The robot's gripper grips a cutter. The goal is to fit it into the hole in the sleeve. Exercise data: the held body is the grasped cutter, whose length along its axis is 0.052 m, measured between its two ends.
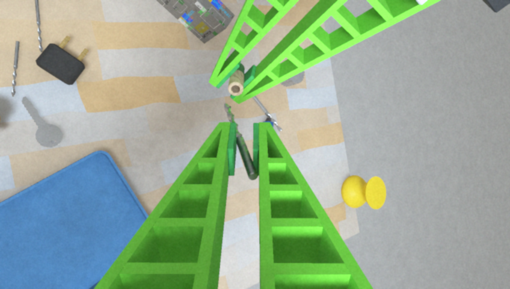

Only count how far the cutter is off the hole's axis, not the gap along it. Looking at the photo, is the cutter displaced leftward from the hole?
Yes

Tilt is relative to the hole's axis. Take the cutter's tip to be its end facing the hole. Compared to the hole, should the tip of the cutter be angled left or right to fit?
Right.

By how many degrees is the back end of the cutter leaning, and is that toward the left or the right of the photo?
13°, toward the right.

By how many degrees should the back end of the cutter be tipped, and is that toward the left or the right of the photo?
13°, toward the left.

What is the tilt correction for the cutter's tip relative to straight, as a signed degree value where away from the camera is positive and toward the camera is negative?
-5°

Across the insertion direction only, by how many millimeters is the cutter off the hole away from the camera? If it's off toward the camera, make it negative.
+2.2 mm
